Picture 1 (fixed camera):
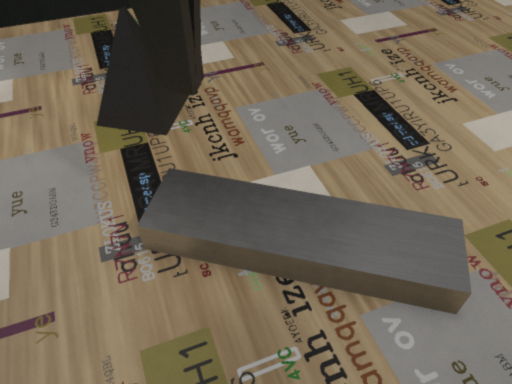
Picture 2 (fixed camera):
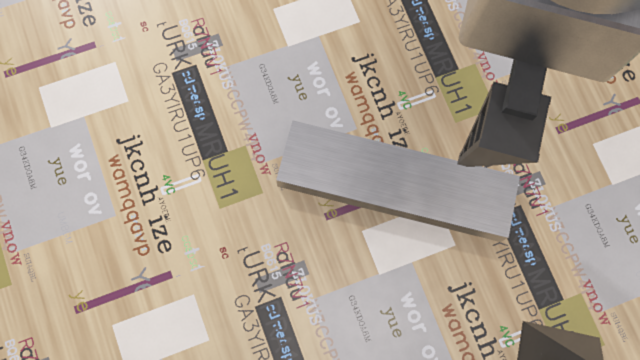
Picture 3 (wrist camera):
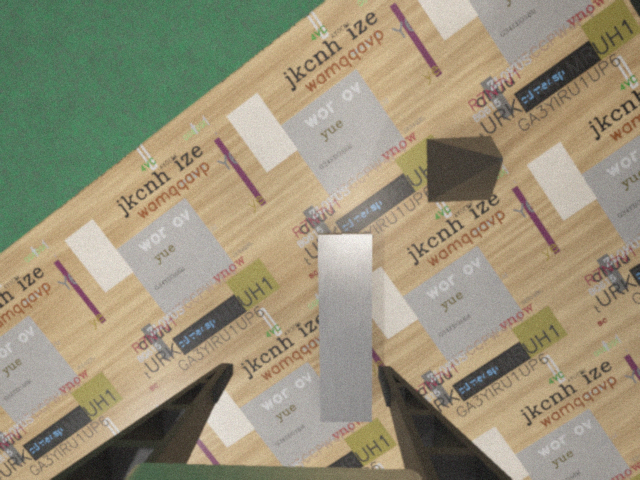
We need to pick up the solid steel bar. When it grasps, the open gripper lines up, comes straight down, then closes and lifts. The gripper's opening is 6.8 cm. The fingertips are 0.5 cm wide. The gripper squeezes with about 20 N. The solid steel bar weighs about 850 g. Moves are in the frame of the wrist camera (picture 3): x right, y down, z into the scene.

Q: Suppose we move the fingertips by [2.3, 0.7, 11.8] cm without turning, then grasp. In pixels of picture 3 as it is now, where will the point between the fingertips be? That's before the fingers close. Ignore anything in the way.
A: [340, 325]

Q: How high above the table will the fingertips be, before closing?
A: 0.9 cm

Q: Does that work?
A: Yes
